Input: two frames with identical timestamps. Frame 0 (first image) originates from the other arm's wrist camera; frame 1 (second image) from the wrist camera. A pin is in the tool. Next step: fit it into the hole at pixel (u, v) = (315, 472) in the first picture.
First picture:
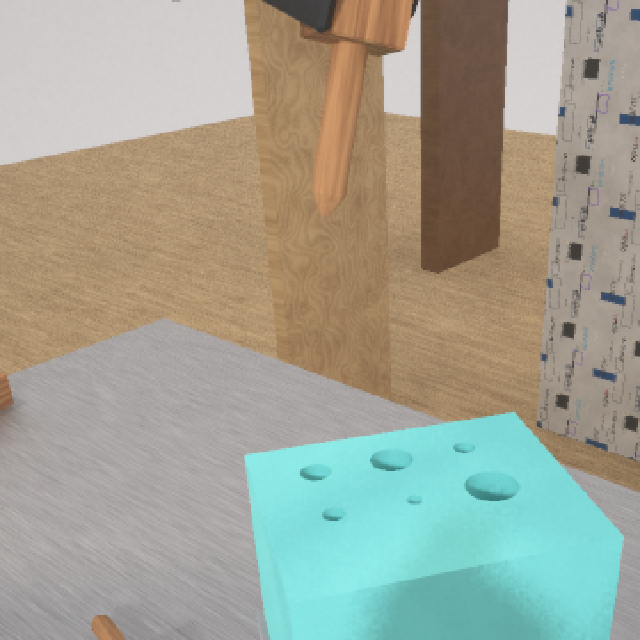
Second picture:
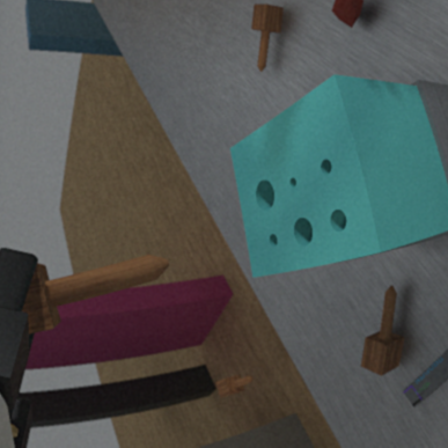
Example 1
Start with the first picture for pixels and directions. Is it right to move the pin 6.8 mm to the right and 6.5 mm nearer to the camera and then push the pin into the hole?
No. That move goes the wrong way. Tilt the pin's back end 12.5 degrees to the left and 12.5 degrees nearer to the camera, pivoting on its tip. Move the pin 6.8 mm to the left and 6.5 mm nearer to the camera. Then guide it straight in.

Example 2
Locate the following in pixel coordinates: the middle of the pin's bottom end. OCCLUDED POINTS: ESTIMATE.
[325, 215]

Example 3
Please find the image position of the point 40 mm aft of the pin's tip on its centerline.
[352, 29]

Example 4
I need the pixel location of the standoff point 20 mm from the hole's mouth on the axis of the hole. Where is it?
[310, 405]

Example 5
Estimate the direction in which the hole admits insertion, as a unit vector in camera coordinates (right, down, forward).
[0.01, 0.85, 0.53]

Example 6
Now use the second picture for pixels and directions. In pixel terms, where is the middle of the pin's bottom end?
[168, 262]

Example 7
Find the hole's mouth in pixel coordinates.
[338, 220]

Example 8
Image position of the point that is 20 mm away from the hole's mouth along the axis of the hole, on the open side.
[298, 227]

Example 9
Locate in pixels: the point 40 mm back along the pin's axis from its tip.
[39, 296]

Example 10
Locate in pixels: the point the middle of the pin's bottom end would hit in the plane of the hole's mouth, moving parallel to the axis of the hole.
[327, 237]

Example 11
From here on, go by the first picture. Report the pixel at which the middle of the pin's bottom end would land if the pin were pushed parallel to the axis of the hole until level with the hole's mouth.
[340, 458]
